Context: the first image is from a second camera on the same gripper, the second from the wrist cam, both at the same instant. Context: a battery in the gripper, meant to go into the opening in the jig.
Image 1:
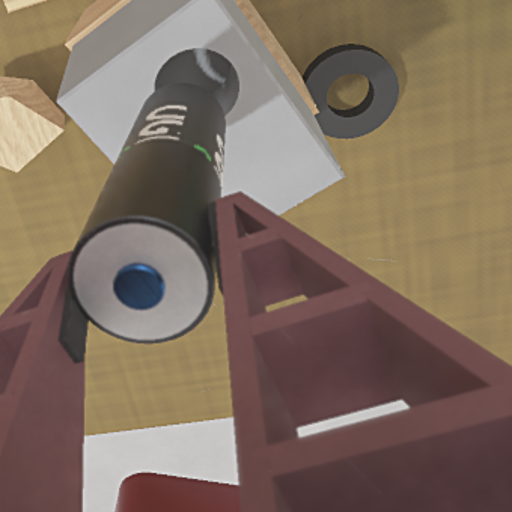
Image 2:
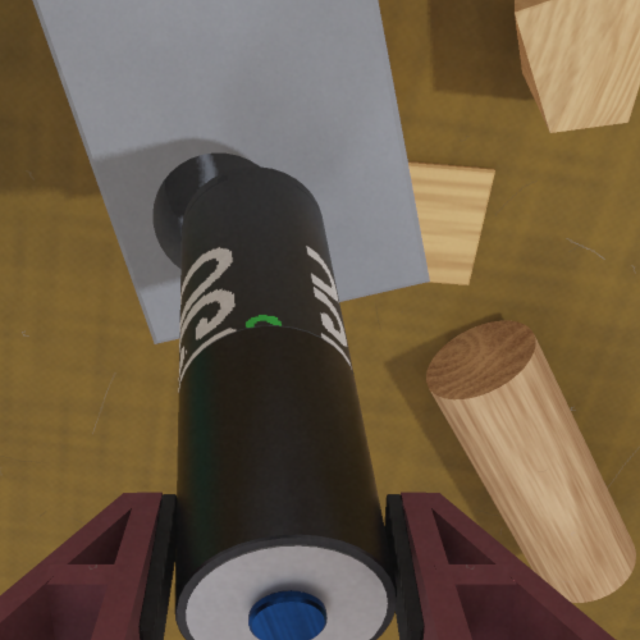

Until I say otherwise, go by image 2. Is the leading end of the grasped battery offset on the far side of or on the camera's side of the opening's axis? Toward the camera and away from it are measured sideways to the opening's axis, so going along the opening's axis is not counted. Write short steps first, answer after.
Image 2: leading end at [252, 230], opening at [220, 220]
Image 1: leading end at [182, 124], opening at [196, 89]
Let g be the gap along the axis, d the offset away from image 2's camera, and s the offset to the right in image 2
s ≈ 5.1 mm
In image 2 it looks 0.7 mm out along the axis: 0.34 g + 0.94 d - 0.04 s = 0.7
In image 1 it looks 7.7 mm out along the axis: 0.4 g - 0.91 d + 0.08 s = 7.7
Solving: g = 11.2 mm, d = -3.1 mm
So: Camera's side

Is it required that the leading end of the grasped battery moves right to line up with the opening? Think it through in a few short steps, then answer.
Leading end at [252, 230], opening at [220, 220]
Gap along the axis ≈ 11.2 mm
Pushed straight in, it lands at [254, 205]
Its miss has a component of 32.2 px right
Scale that way ≈ 6.31 px/mm
Offset = 32.2 / 6.31 = 5.1 mm
So: No

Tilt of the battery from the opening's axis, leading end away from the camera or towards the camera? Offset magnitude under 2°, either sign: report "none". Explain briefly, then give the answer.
Leading end at [252, 230]
50 mm back along its center line: [273, 464]
If it were straight, that would be at [240, 399]
The difference has a component of 65.8 px away from the camera
At about 7.97 px/mm, that's 65.8 / 7.97 = 8.3 mm
Its rear end leans asin(8.3 / 50) = 10° that way, so its leading end points towards the camera
So: Towards
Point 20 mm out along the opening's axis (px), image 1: [202, 124]
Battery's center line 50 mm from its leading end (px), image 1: [157, 219]
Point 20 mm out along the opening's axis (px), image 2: [212, 268]
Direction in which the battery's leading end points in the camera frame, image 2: [-0.07, -0.65, 0.76]
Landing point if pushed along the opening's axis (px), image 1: [180, 104]
